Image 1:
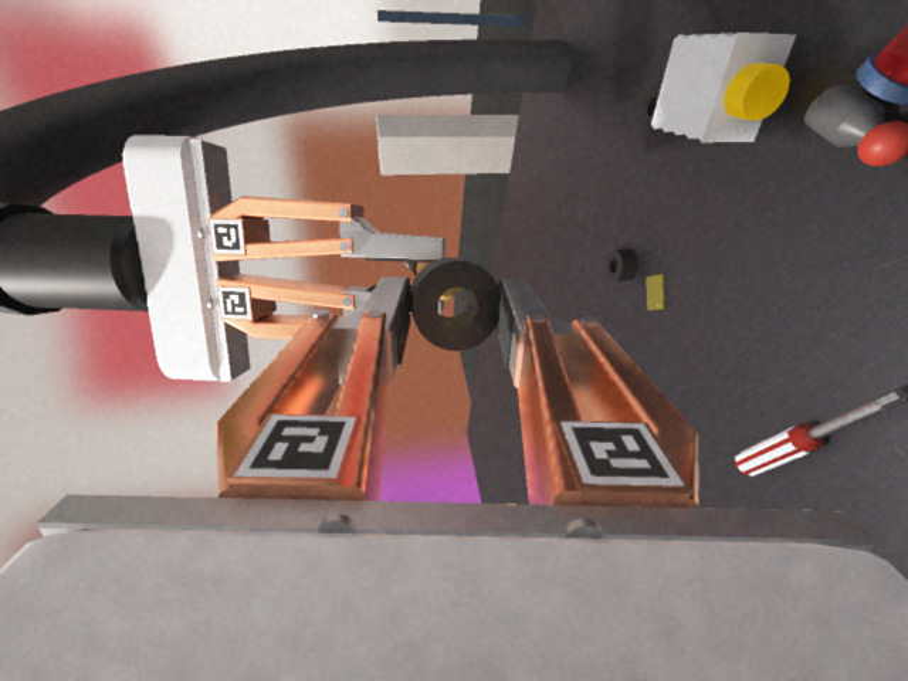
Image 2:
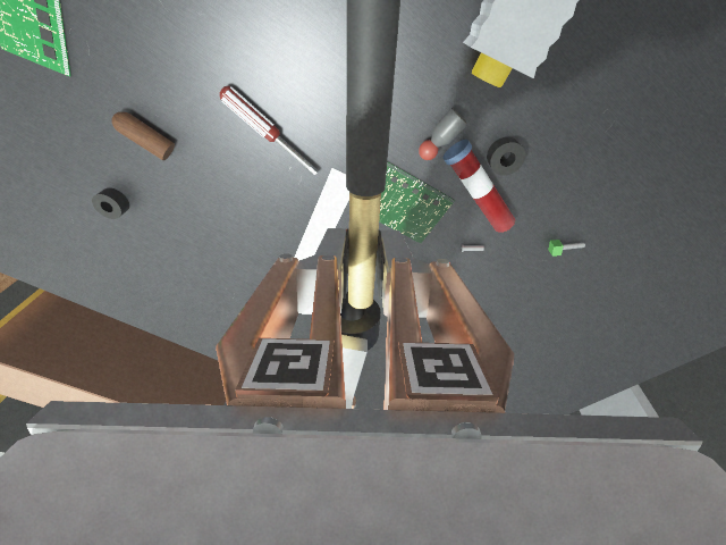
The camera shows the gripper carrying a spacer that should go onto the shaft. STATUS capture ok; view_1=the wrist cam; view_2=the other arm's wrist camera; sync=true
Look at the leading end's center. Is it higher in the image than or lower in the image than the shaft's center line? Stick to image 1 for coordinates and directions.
lower
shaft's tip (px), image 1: (446, 284)
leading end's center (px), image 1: (450, 299)
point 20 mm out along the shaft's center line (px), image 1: (454, 291)
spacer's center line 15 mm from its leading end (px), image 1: (456, 305)
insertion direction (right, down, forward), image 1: [-0.16, -0.28, 0.95]
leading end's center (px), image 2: (351, 311)
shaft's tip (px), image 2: (360, 302)
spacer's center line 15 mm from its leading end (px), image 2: (351, 329)
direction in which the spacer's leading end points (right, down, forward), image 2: [0.03, -0.77, -0.64]
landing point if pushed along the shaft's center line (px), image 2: (351, 301)
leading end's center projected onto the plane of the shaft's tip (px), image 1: (447, 296)
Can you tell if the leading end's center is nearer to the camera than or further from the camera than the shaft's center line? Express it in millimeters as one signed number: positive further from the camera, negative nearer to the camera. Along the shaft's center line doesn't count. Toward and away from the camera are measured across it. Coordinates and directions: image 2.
0.4
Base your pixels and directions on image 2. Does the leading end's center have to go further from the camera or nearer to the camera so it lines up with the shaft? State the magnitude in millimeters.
nearer, 0.4 mm
